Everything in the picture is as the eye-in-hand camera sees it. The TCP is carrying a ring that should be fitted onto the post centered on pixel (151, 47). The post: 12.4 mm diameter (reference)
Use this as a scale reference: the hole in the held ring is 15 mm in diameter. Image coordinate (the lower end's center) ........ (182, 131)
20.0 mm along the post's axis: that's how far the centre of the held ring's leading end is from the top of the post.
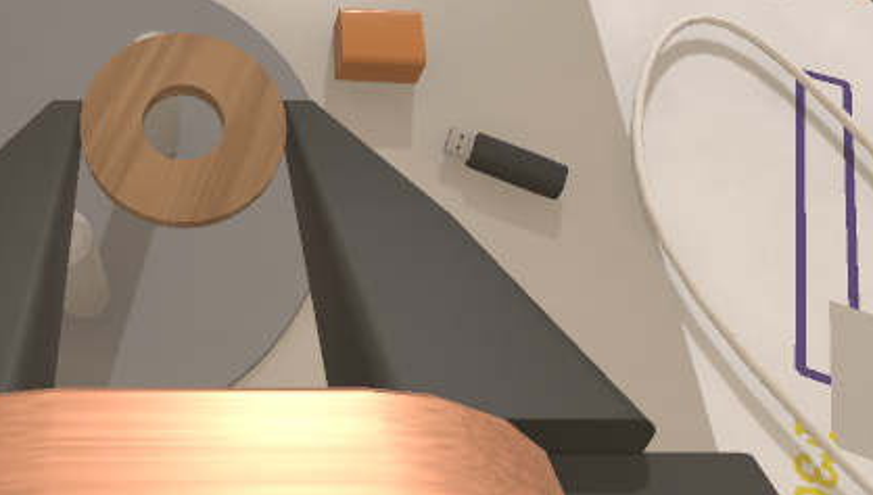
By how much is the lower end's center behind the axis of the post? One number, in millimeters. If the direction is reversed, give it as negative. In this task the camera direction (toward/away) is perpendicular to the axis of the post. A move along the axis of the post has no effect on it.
-31.8
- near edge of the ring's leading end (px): (186, 228)
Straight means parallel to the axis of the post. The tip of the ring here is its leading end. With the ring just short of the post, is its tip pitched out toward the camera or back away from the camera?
Back away from the camera
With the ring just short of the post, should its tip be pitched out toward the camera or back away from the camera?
Out toward the camera
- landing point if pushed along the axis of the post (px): (182, 174)
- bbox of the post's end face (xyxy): [133, 32, 170, 63]
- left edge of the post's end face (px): (133, 48)
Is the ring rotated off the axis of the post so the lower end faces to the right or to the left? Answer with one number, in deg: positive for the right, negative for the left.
-1
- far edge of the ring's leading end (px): (178, 44)
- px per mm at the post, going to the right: 4.4
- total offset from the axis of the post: 32.3 mm
